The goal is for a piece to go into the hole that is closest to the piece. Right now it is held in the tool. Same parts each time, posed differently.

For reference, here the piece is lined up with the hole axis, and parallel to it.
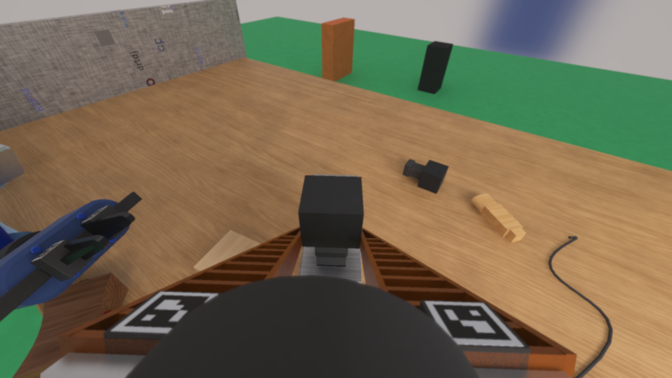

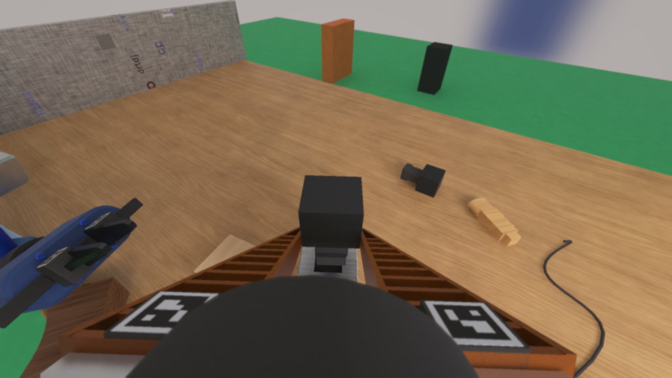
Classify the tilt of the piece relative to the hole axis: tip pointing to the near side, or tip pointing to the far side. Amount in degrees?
0°

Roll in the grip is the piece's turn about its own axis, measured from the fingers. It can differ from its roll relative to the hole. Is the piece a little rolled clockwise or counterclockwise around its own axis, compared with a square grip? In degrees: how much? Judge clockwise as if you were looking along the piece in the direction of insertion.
0°

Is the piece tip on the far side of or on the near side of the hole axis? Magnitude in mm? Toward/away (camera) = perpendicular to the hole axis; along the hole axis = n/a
0.3 mm to the far side

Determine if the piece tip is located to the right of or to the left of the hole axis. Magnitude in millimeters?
2.2 mm right

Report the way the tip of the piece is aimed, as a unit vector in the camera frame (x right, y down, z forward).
[-0.02, 0.74, 0.67]

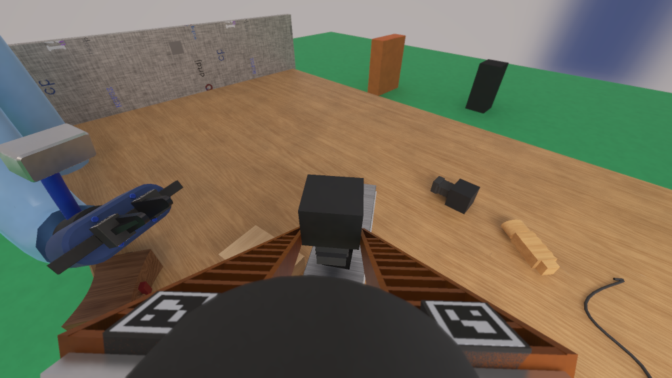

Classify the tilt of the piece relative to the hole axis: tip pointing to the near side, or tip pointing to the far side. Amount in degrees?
2° to the far side

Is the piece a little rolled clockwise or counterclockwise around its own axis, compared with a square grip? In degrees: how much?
3° clockwise

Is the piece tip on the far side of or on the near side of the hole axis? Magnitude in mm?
3.5 mm to the near side

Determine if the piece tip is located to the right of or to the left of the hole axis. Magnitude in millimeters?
4.1 mm left

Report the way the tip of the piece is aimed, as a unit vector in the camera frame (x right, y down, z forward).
[-0.02, 0.74, 0.67]

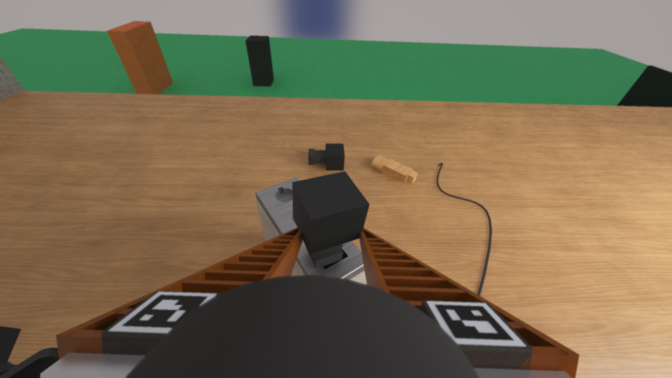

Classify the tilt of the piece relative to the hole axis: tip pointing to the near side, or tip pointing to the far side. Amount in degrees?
0°

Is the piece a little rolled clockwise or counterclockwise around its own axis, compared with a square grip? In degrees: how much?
26° counterclockwise

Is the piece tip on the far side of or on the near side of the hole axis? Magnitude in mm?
2.8 mm to the near side

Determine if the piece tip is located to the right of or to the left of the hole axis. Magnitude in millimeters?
4.4 mm left

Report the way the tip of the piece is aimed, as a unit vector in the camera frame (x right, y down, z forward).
[-0.10, 0.75, 0.66]

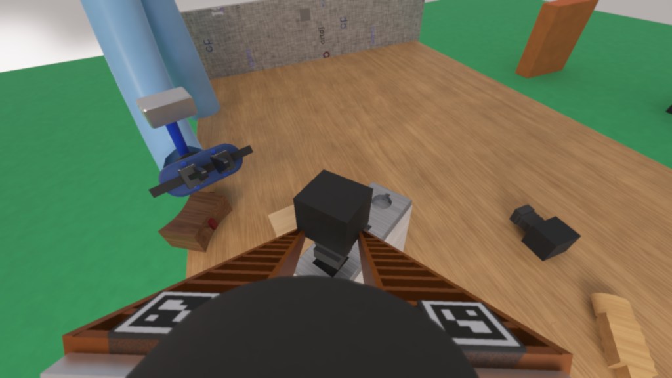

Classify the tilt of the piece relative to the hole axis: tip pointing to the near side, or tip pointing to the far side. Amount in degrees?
2° to the near side

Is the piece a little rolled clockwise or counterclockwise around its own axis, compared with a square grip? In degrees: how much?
29° clockwise

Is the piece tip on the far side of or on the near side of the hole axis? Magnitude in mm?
2.1 mm to the near side

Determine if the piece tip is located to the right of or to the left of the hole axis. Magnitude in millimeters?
2.5 mm right

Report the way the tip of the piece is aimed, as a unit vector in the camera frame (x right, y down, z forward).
[-0.02, 0.74, 0.67]

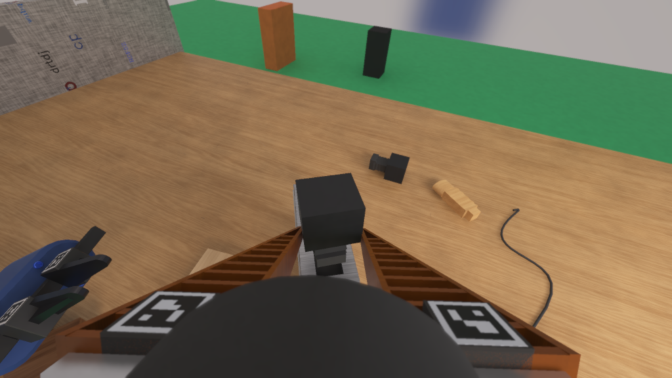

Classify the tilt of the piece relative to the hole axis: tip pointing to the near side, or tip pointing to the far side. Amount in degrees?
2° to the near side

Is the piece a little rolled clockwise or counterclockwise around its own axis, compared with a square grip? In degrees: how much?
14° counterclockwise

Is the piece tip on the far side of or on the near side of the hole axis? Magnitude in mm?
0.1 mm to the near side

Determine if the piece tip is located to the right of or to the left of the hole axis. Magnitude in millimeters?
0.0 mm

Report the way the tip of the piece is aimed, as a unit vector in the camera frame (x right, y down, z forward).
[-0.02, 0.74, 0.67]

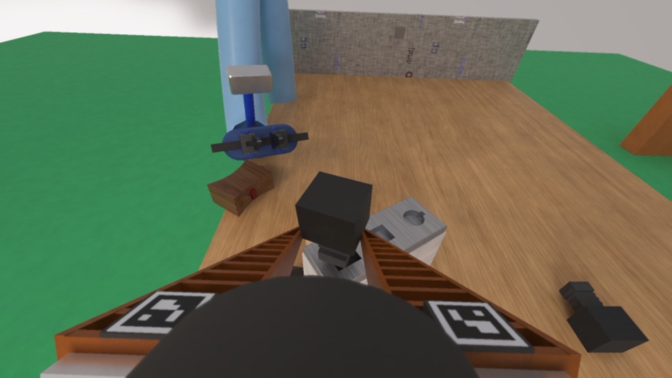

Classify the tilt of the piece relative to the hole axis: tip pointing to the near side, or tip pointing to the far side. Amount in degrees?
2° to the far side

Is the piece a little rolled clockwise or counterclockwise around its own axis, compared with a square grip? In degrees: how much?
21° clockwise

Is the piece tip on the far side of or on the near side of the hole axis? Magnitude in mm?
2.7 mm to the near side

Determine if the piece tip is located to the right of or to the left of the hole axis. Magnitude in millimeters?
4.1 mm left

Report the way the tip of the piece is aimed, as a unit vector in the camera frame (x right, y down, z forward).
[0.02, 0.73, 0.69]

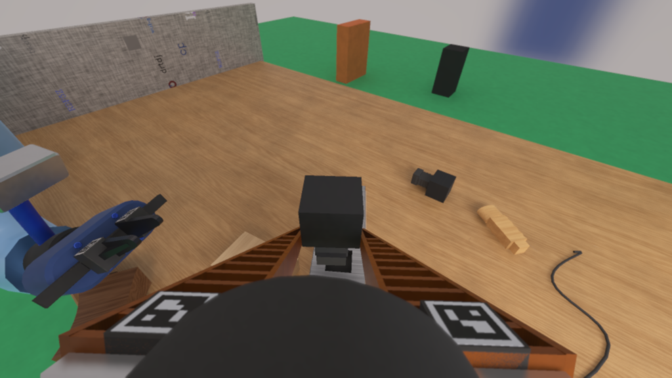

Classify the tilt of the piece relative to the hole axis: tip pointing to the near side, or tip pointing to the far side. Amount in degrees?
0°

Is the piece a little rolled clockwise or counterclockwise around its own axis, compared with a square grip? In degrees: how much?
0°

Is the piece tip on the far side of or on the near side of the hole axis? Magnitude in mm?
6.0 mm to the near side

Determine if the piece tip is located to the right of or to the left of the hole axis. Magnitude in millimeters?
5.5 mm left

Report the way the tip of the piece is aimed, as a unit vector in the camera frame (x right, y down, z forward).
[-0.02, 0.74, 0.67]
